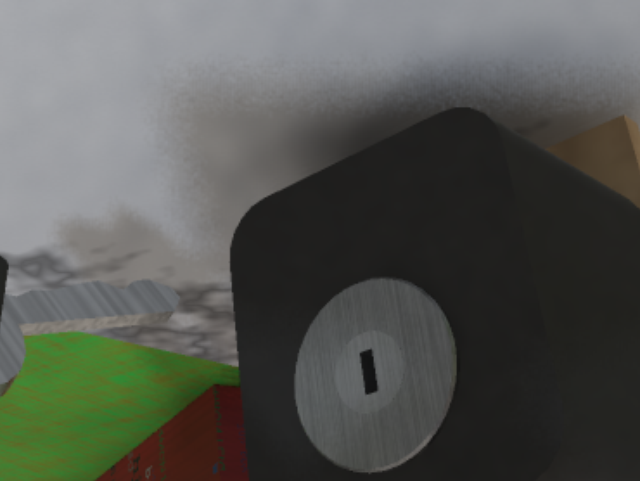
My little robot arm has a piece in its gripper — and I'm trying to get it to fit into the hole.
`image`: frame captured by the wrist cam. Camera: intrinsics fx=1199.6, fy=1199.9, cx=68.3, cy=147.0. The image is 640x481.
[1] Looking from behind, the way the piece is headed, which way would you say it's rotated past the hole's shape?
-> Counterclockwise.

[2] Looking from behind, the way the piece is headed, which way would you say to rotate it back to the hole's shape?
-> Clockwise.

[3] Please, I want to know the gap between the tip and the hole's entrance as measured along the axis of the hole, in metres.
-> 0.0401 m

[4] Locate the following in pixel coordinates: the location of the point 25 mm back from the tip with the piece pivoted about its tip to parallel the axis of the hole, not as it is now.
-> (19, 244)

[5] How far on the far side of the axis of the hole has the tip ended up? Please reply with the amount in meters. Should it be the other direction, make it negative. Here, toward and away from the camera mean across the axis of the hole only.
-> 0.0007

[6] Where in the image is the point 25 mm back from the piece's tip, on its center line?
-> (26, 309)

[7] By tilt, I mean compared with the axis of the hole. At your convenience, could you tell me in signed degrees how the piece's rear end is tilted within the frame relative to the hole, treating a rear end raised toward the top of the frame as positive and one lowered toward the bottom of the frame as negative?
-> -15°

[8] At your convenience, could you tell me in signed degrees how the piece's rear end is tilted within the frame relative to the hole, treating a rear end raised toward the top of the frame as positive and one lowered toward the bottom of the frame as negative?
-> -15°

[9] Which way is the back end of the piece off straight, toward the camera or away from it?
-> Toward the camera, by 9°.

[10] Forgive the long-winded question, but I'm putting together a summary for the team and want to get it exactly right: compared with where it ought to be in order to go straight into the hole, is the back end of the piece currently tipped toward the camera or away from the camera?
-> Toward

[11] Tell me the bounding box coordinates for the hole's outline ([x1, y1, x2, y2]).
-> [359, 348, 378, 395]

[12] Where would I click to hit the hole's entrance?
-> (369, 371)

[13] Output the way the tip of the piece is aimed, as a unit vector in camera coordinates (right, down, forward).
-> [0.72, 0.04, 0.69]

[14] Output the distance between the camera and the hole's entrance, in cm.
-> 18.4 cm

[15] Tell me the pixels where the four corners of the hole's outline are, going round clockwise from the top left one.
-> (359, 352), (372, 348), (378, 391), (365, 395)

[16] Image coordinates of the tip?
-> (172, 298)

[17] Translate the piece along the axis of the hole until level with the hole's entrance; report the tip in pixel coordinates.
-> (366, 366)
